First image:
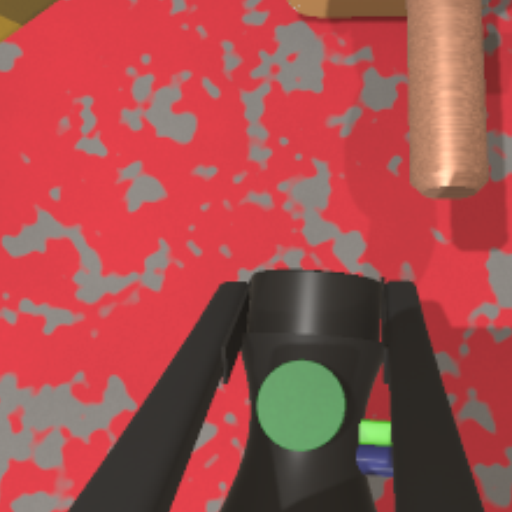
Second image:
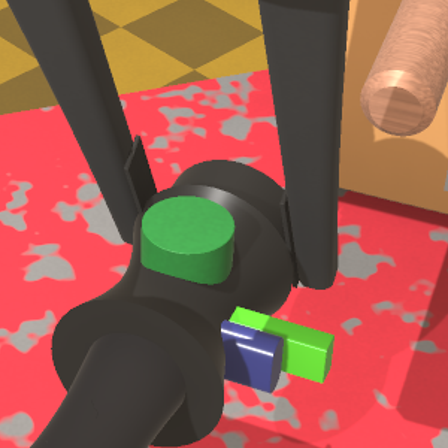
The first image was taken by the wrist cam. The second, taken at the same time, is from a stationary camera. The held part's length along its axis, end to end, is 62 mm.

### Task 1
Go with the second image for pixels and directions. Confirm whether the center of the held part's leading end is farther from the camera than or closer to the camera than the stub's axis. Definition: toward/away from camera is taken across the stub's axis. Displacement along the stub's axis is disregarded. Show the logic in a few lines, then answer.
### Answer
The second image: leading end at (236, 218), stub at (395, 109)
The first image: leading end at (317, 279), stub at (449, 192)
Let g be the gap along the axis, d the offset away from the second image's camera, and s the offset to the right in the second image
s ≈ -14.0 mm
In the second image it looks 23.1 mm out along the axis: 0.56 g + 0.82 d + 0.05 s = 23.1
In the first image it looks 13.0 mm out along the axis: 0.97 g + 0.23 d + 0.09 s = 13.0
Solving: g = 9.3 mm, d = 22.7 mm
Final answer: Farther
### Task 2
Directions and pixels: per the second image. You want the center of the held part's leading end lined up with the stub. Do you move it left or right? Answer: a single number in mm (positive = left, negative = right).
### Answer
-14.0
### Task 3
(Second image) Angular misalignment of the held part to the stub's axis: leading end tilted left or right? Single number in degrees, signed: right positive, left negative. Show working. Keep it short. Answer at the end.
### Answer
Leading end at (236, 218)
30 mm back along its center line: (153, 348)
If it were straight, that would be at (168, 352)
The difference has a component of 14.9 px left
At about 7.69 px/mm, that's 14.9 / 7.69 = 1.9 mm
Its back end leans asin(1.9 / 30) = 4° that way, so its leading end points right
Final answer: +4
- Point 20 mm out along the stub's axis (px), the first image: (454, 338)
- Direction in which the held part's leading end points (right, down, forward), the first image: [0.07, -0.97, 0.23]
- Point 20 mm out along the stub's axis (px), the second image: (362, 190)
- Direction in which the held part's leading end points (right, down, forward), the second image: [0.37, -0.54, 0.75]
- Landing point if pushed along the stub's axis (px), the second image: (254, 182)
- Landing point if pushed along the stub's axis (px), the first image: (318, 222)
